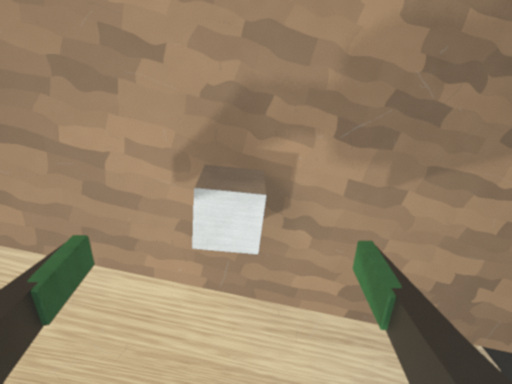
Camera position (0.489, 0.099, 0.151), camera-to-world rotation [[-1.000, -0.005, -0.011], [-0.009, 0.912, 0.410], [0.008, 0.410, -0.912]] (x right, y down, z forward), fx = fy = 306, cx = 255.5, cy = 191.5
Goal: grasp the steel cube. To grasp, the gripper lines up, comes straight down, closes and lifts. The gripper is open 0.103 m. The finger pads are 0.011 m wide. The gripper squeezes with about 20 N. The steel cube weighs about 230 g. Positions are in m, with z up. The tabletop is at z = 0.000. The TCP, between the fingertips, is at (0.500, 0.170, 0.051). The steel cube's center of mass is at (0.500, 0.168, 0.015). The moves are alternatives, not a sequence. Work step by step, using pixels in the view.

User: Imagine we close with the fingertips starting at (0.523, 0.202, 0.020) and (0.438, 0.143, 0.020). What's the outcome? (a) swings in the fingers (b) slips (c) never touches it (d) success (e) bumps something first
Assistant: Open fingertips: (188, 267) and (365, 163)
Their height above the table: 0.020 m
Way in: clear.
The fingers overlap it by 0.011 m from their tips.
They meet a corner or a slope.
That's too steep for friction to hold.
Answer: b

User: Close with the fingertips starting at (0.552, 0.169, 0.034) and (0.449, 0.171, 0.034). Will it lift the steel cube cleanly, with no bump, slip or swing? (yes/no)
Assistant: Open fingertips: (110, 227) and (342, 232)
Their height above the table: 0.034 m
Way in: clear.
Between the pads: nothing. They close 0.003 m short of it.
Answer: no

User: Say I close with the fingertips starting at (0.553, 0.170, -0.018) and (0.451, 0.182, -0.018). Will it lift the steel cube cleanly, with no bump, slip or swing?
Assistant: Open fingertips: (145, 183) and (314, 203)
Their height above the table: -0.018 m
Way in: a finger hits the table at (332, 208).
Answer: No

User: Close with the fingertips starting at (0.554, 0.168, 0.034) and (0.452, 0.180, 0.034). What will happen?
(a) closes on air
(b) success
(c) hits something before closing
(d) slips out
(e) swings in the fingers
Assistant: Open fingertips: (105, 225) and (334, 249)
Their height above the table: 0.034 m
Way in: clear.
Between the pads: nothing. They close 0.003 m short of it.
Answer: a
